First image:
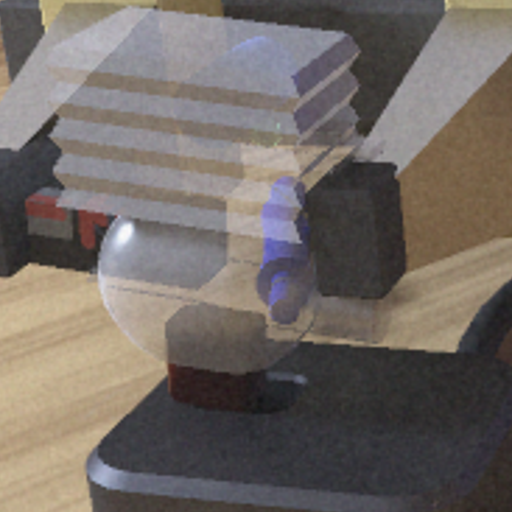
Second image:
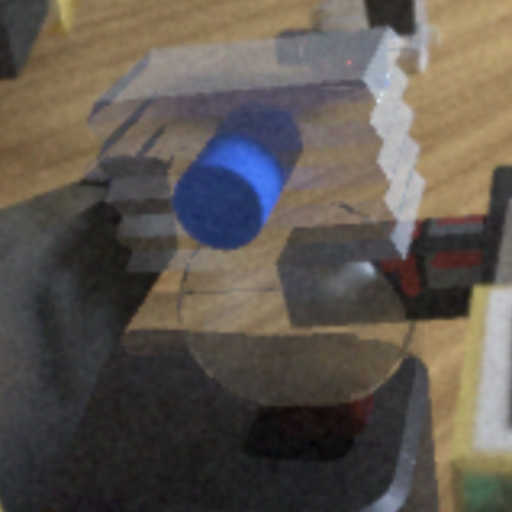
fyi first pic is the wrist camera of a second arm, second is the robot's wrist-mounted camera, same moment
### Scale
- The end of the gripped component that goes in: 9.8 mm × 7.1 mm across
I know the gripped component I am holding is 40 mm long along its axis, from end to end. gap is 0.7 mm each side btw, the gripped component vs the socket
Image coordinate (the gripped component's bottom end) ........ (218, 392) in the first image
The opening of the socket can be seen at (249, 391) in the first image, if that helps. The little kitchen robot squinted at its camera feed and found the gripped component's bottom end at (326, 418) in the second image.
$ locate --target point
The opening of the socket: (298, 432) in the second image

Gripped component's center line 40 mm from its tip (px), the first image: (205, 40)
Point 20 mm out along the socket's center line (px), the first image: (227, 222)
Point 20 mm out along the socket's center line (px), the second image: (274, 270)
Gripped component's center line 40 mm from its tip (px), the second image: (246, 64)
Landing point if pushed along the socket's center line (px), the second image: (326, 423)
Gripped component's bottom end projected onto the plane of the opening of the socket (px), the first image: (219, 397)

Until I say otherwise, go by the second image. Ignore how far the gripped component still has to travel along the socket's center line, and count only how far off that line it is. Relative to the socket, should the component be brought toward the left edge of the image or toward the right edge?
It should be brought toward the left edge.

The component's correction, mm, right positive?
-3.2 mm

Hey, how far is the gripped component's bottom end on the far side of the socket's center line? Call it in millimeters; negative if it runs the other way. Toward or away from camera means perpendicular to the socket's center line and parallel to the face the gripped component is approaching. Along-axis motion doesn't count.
1.1

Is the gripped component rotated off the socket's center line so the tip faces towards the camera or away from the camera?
Towards

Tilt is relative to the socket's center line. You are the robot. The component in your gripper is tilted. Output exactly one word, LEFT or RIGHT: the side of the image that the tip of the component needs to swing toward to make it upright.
LEFT

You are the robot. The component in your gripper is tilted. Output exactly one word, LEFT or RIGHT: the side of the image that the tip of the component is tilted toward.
RIGHT
